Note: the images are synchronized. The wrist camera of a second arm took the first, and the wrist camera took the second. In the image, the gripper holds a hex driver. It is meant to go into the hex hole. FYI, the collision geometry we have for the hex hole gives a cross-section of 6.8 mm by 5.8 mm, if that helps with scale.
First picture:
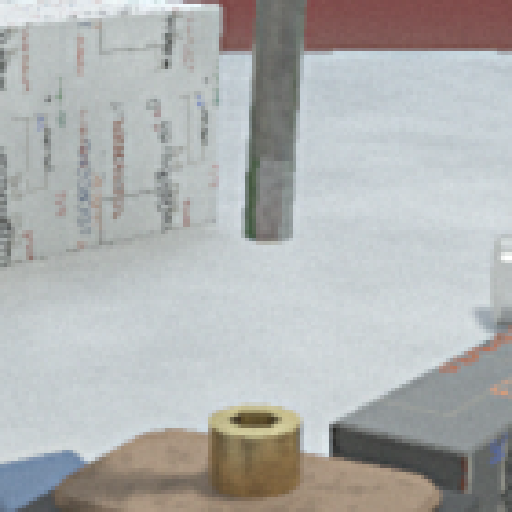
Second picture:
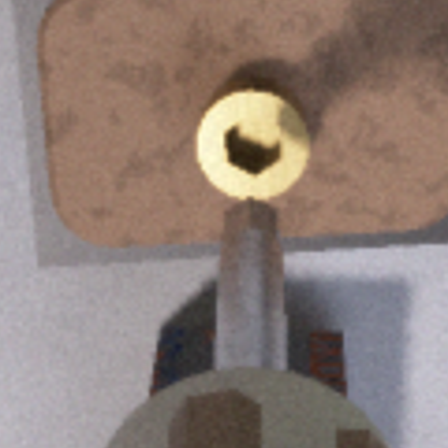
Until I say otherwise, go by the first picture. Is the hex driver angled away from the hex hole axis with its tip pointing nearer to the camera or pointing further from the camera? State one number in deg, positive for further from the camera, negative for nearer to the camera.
-4

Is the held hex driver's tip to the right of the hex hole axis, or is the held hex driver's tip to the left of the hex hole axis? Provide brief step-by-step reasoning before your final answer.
Tip at (267, 240), hex hole at (254, 419)
Gap along the axis ≈ 21.9 mm
Pushed straight in, it lands at (265, 413)
Its miss has a component of 10.5 px to the right
Scale that way ≈ 8.08 px/mm
Offset = 10.5 / 8.08 = 1.3 mm
Answer: right

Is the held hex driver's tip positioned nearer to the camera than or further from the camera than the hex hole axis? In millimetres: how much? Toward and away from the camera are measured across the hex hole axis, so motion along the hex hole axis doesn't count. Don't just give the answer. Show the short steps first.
The first picture: tip at (267, 240), hex hole at (254, 419)
The second picture: tip at (251, 223), hex hole at (253, 145)
Let g be the gap along the axis, d the offset away from the first picture's camera, and s the offset to the right in the first picture
s ≈ 1.3 mm
In the first picture it looks 21.4 mm out along the axis: 0.94 g + 0.35 d = 21.4
In the second picture it looks 7.4 mm out along the axis: 0.22 g + 0.79 d + 0.58 s = 7.4
Solving: g = 21.9 mm, d = 2.3 mm
Answer: further, 2.3 mm

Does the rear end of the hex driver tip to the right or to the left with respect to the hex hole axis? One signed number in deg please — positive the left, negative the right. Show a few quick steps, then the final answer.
Tip at (267, 240)
20 mm back along its center line: (276, 73)
If it were straight, that would be at (271, 74)
The difference has a component of 5.5 px to the right
At about 8.54 px/mm, that's 5.5 / 8.54 = 0.6 mm
Its rear end leans asin(0.6 / 20) = 2° that way, so its tip points to the left
Answer: -2

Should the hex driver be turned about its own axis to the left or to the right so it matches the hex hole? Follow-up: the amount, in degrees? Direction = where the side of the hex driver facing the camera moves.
0°
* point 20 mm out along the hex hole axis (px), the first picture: (255, 260)
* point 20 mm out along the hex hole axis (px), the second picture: (250, 191)
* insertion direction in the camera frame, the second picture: [-0.07, -0.29, 0.96]
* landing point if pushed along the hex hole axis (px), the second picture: (254, 170)
